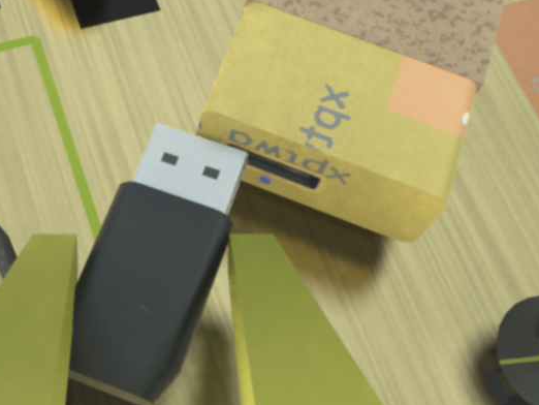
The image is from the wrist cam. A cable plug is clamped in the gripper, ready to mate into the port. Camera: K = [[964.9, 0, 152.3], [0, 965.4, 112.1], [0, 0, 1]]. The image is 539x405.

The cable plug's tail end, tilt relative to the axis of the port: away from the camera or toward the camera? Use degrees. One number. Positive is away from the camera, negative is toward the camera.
3
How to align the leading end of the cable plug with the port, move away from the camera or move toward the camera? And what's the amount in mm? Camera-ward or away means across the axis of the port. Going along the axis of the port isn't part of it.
2.5 mm away
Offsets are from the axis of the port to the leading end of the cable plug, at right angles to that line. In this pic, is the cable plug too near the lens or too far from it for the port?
Too near
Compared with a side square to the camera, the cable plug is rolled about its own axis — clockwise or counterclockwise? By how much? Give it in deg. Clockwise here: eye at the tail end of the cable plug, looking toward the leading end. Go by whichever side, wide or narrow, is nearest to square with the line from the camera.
9 deg counterclockwise
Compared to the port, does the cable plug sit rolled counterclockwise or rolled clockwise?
Counterclockwise
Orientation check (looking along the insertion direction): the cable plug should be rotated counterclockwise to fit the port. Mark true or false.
False
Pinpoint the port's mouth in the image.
x=271, y=166
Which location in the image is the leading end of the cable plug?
x=202, y=142
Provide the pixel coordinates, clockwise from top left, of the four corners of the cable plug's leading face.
x=156, y=121, x=249, y=151, x=247, y=163, x=157, y=133
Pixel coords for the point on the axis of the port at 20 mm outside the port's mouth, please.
x=233, y=271
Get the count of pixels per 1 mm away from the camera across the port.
2.7
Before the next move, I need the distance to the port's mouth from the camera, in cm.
16.4 cm
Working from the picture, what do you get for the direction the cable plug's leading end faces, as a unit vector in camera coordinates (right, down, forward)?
[0.36, -0.83, 0.42]
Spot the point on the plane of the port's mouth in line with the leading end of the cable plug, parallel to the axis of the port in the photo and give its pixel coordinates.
x=205, y=133
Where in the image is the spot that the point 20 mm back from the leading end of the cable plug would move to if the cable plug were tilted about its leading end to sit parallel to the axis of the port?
x=159, y=247
